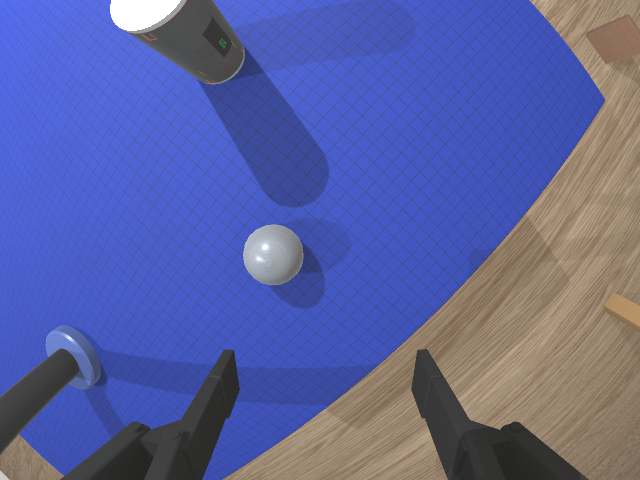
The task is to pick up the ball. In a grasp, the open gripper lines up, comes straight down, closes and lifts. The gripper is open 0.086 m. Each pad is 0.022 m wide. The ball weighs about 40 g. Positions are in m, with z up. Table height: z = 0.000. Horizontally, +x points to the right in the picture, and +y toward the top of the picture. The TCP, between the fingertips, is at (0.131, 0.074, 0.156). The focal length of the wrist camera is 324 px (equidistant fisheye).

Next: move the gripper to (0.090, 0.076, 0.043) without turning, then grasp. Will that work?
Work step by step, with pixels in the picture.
Open fingertips: (223, 286) and (327, 287)
Their height above the table: 0.043 m
Way in: clear.
The fingers overlap it by 0.005 m from their tips.
They meet a corner or a slope.
That's too steep for friction to hold.
Answer: No
